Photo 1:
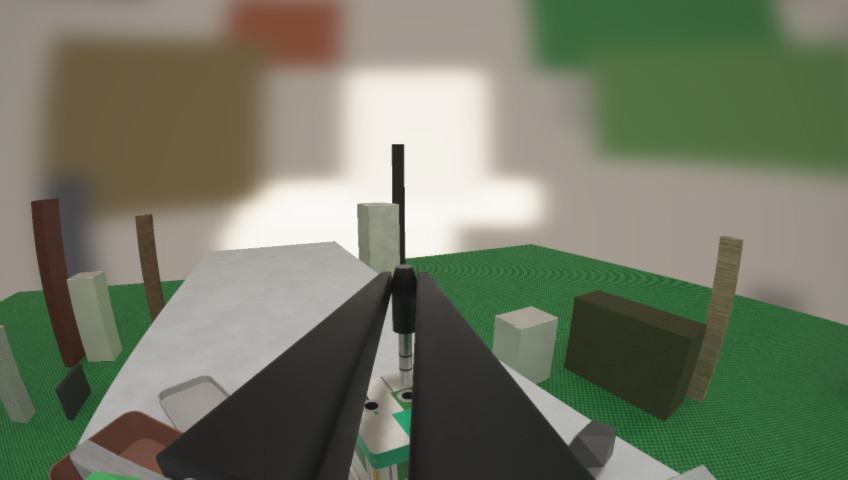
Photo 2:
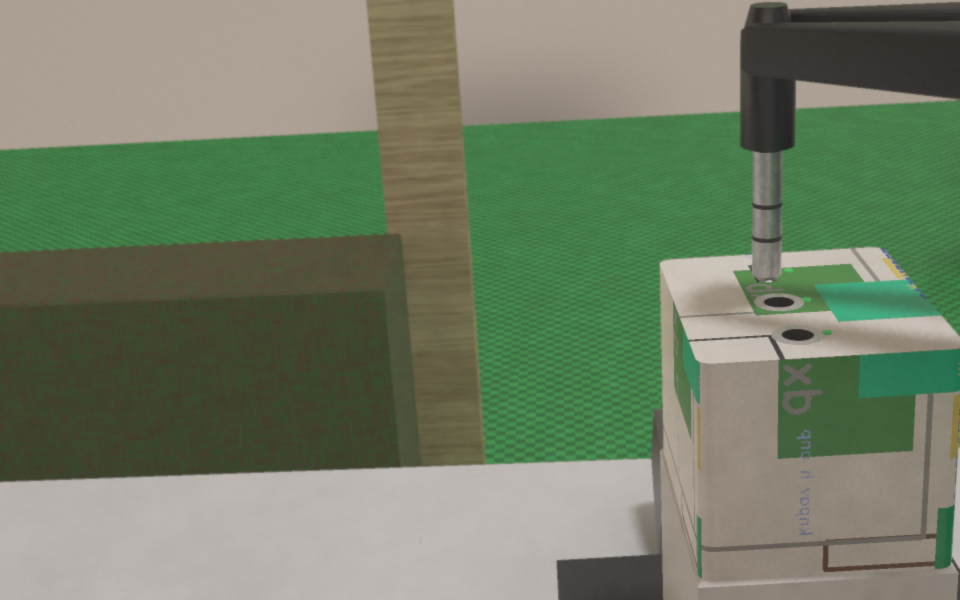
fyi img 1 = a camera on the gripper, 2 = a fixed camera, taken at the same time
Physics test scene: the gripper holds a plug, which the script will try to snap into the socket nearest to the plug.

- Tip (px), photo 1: (406, 383)
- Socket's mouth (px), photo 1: (408, 395)
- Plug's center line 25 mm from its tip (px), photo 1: (405, 338)
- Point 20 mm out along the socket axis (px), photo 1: (407, 361)
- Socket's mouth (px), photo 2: (778, 302)
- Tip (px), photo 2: (766, 277)
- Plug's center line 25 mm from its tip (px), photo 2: (767, 167)
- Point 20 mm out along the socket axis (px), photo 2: (779, 216)
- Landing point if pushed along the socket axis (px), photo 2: (766, 302)
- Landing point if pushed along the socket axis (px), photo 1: (406, 392)
